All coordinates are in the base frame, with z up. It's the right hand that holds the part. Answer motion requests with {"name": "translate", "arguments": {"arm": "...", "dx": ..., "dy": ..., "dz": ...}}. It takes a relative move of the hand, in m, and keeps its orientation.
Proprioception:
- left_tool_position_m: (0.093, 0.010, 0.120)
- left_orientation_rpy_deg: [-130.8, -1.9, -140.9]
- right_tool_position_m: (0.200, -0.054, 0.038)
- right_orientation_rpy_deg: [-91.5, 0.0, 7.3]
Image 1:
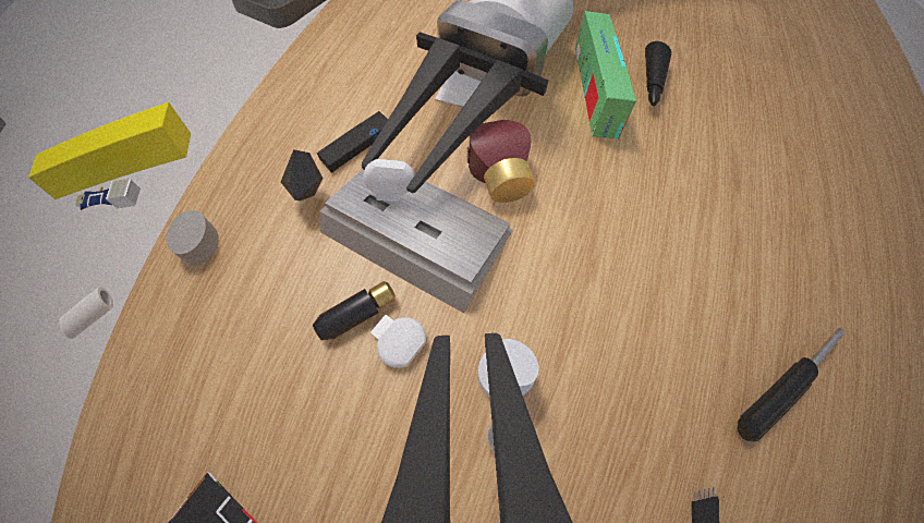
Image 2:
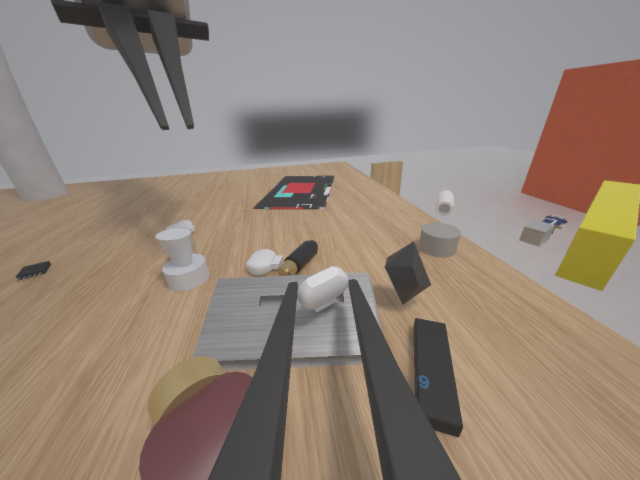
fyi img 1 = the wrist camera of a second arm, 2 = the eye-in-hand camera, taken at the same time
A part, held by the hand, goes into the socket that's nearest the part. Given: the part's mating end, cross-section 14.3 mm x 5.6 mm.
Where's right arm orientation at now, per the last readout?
[-91.5, 0.0, 7.3]
